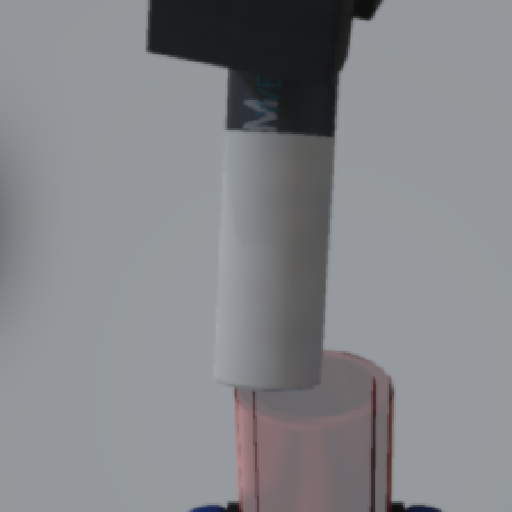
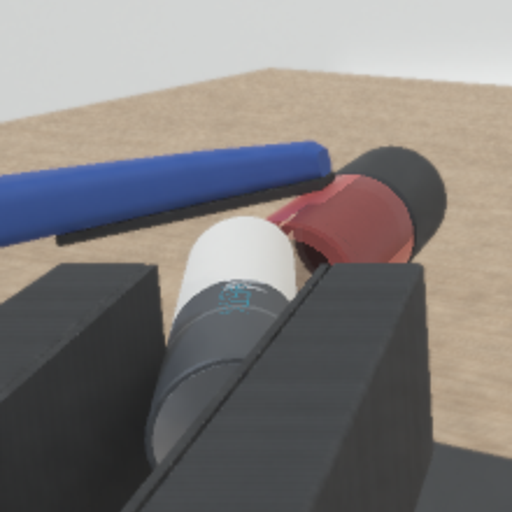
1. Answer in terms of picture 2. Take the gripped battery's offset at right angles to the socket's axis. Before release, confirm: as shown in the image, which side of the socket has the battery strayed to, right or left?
Left
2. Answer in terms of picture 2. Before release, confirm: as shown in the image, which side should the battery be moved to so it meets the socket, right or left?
Right
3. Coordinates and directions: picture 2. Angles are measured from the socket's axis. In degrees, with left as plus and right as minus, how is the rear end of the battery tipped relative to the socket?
-21°
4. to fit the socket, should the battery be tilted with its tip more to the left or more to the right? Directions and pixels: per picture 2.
right
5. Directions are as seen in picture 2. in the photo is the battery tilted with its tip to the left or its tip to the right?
left
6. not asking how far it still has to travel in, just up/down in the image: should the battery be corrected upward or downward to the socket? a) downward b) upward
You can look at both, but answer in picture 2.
a
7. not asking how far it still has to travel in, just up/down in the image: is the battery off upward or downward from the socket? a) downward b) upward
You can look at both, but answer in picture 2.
b
